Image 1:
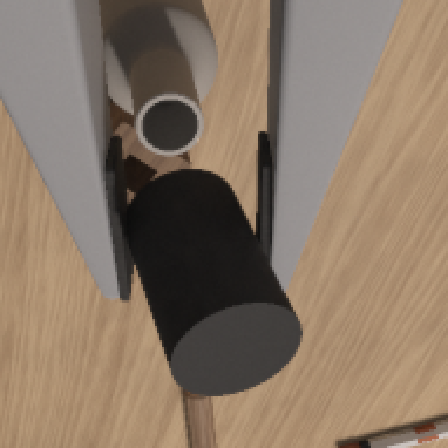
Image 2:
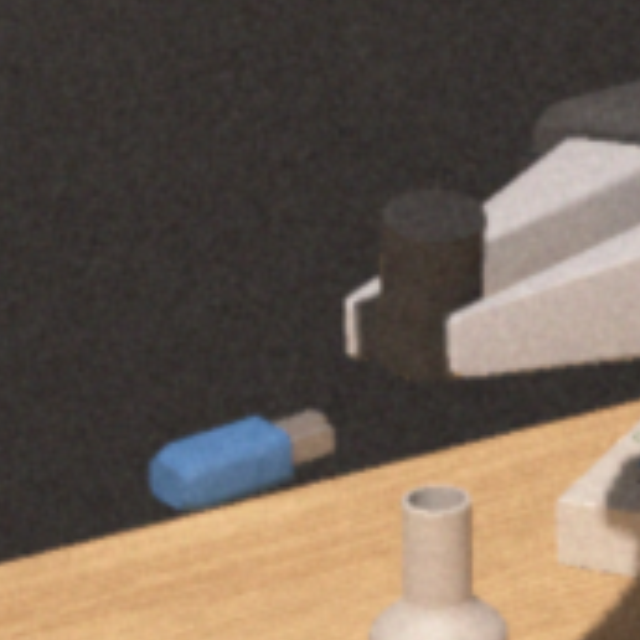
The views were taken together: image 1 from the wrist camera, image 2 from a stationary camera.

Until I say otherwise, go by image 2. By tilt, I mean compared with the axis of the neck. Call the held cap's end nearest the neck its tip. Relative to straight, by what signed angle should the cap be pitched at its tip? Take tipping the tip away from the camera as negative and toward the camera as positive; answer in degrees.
+10°
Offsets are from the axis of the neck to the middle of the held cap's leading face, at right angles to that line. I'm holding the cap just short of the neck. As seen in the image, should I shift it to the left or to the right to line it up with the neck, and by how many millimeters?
To the right, 1 mm
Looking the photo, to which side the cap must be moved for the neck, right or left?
Right
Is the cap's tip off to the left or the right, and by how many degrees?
The left, 3°
